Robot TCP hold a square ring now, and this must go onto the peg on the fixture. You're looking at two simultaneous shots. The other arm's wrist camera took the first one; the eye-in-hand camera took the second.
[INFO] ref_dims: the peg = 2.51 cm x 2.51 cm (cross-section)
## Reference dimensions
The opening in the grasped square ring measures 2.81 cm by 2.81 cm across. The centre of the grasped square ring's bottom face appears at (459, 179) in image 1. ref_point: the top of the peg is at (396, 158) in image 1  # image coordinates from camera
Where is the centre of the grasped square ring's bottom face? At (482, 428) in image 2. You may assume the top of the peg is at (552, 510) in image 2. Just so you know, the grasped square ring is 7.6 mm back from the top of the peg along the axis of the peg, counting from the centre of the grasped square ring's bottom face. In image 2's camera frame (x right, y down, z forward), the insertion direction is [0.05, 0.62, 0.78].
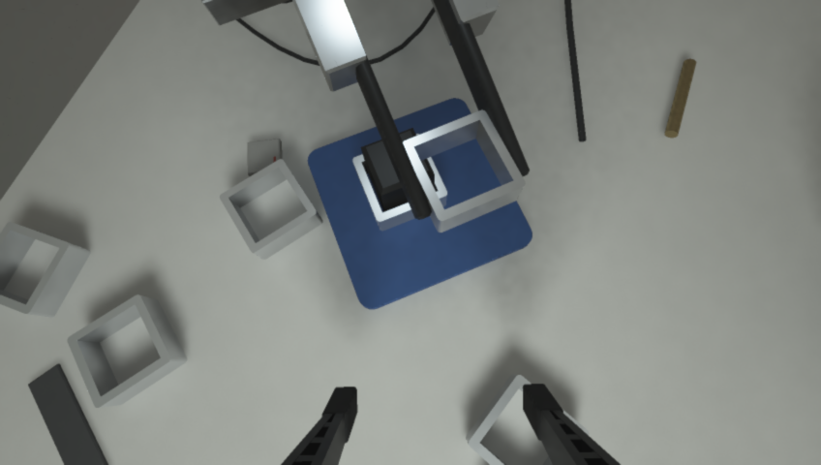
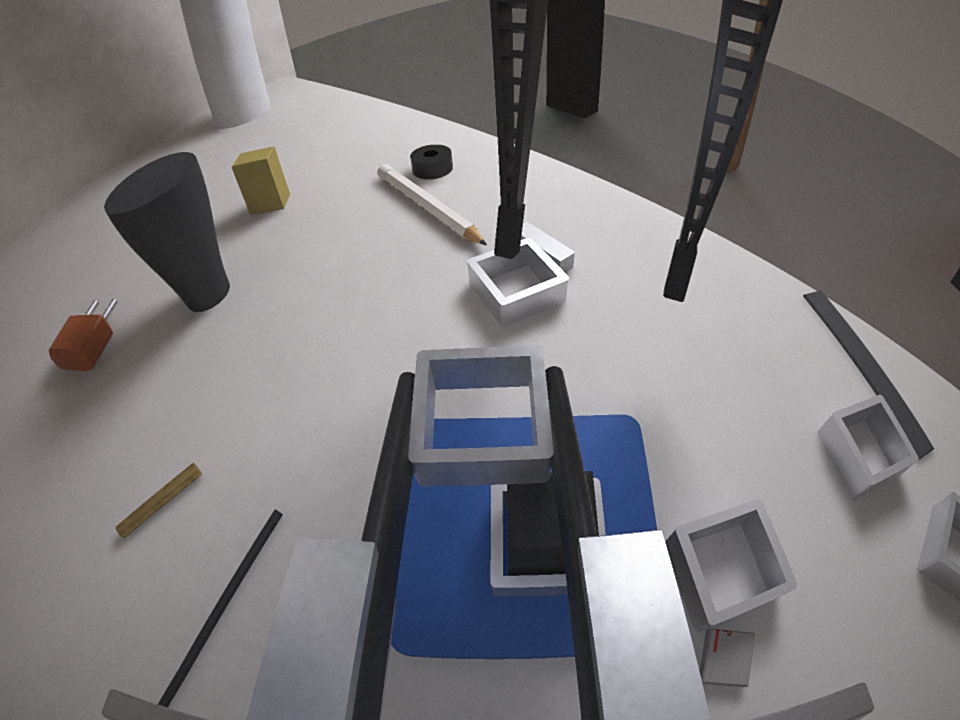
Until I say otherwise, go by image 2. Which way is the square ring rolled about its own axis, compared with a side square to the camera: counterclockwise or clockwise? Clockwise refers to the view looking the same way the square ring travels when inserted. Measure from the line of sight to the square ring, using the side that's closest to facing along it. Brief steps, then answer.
Across its lower end, its midline runs from (421, 430) to (544, 426)
Square to the camera, that would run from (420, 434) to (544, 422)
So it's rolled about 4° clockwise
So: Clockwise
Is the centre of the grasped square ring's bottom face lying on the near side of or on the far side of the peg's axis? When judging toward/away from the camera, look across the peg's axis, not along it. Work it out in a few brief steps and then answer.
Image 2: lower end at (482, 428), peg at (552, 510)
Image 1: lower end at (459, 179), peg at (396, 158)
Let g be the gap along the axis, d the offset away from image 2's camera, and s the offset to the right in image 2
s ≈ -20.2 mm
In image 2 it looks 18.5 mm out along the axis: 0.37 g + 0.91 d + 0.18 s = 18.5
In image 1 it looks -11.4 mm out along the axis: 0.45 g - 0.87 d - 0.19 s = -11.4
Solving: g = 7.4 mm, d = 21.3 mm
So: Far side
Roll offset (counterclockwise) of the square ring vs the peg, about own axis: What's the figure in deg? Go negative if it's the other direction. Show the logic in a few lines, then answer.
Across its lower end, its midline runs from (421, 430) to (544, 426)
Matched to the peg, that would run from (421, 429) to (545, 427)
So it's rolled about 1° counterclockwise
So: 1
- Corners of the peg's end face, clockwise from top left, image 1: (365, 147), (410, 130), (428, 170), (383, 188)
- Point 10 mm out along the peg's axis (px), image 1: (395, 147)
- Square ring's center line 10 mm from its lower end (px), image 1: (461, 168)
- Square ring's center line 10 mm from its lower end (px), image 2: (480, 409)
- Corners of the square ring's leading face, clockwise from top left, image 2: (424, 380), (540, 376), (549, 482), (417, 486)
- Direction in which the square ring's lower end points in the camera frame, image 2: [0.05, 0.62, 0.78]
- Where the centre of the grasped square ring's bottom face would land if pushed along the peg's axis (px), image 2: (483, 441)
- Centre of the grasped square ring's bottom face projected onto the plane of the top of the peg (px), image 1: (458, 186)
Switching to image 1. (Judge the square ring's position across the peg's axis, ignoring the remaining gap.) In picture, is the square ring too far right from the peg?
Yes
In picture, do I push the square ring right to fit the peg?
No
